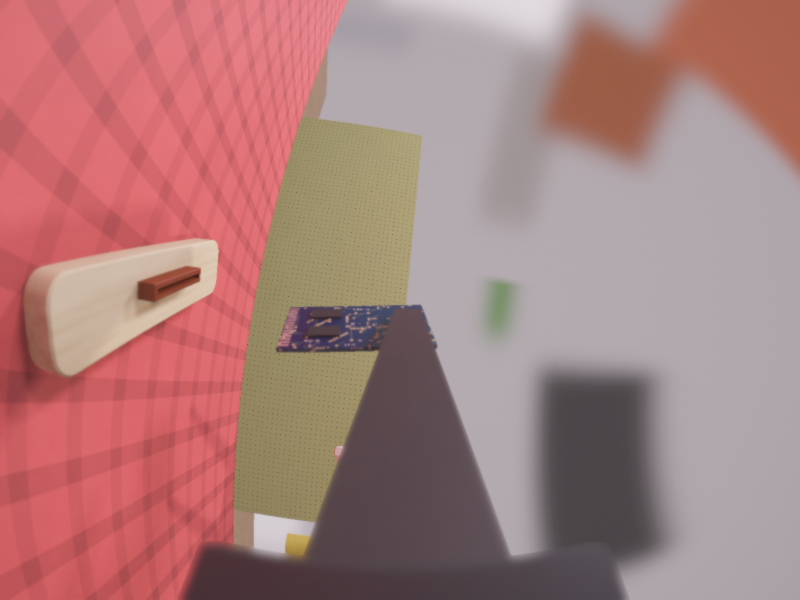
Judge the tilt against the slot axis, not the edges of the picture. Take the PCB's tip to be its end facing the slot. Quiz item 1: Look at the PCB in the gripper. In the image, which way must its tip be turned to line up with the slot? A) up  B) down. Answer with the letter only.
A
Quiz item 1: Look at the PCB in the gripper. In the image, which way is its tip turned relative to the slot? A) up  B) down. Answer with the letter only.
B
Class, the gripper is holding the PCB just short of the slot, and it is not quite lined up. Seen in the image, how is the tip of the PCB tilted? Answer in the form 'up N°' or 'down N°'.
down 9°
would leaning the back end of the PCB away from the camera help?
yes
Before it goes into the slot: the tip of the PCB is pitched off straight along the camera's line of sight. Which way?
Away from the lens
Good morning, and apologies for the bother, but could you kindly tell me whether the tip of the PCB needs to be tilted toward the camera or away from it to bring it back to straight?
Toward
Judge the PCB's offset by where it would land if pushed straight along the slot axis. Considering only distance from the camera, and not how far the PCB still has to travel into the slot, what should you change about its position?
Move it closer to the camera
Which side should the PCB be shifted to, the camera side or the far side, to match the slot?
The camera side, 14.7 mm.
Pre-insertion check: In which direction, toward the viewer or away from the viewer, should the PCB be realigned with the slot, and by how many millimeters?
Toward the viewer, 14.7 mm
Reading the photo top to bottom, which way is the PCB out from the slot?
Toward the bottom
